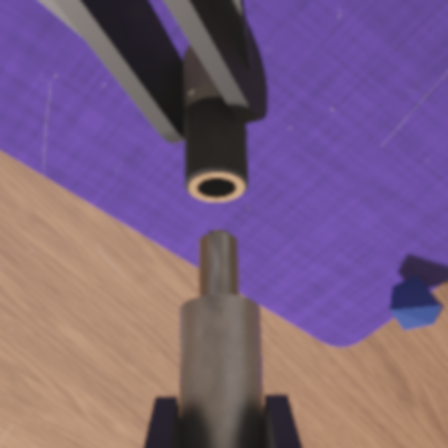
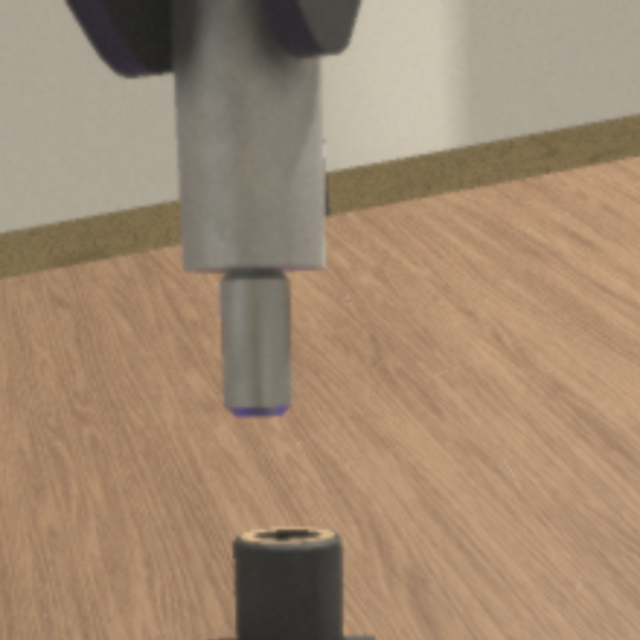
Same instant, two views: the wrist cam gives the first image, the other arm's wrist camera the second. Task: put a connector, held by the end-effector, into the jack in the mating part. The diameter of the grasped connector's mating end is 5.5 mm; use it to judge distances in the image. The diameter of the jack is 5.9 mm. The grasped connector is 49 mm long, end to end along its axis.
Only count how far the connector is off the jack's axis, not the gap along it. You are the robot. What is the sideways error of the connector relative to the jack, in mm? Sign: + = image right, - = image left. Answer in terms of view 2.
-2.1 mm
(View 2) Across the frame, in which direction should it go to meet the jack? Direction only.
right
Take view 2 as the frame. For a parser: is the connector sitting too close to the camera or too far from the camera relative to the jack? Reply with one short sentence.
It is too close to the camera.
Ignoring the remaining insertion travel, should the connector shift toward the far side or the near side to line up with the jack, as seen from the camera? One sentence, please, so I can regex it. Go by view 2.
It should shift toward the far side.
